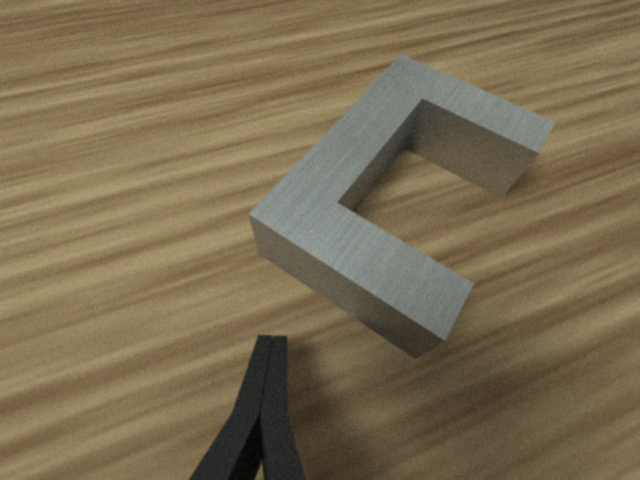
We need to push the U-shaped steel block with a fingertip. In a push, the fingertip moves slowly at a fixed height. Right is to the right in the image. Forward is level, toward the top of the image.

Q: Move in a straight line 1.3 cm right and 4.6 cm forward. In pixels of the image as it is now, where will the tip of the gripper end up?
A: [317, 229]

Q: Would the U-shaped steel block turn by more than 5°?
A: Yes

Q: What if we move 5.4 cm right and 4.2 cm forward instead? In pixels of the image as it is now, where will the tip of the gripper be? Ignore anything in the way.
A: [426, 241]
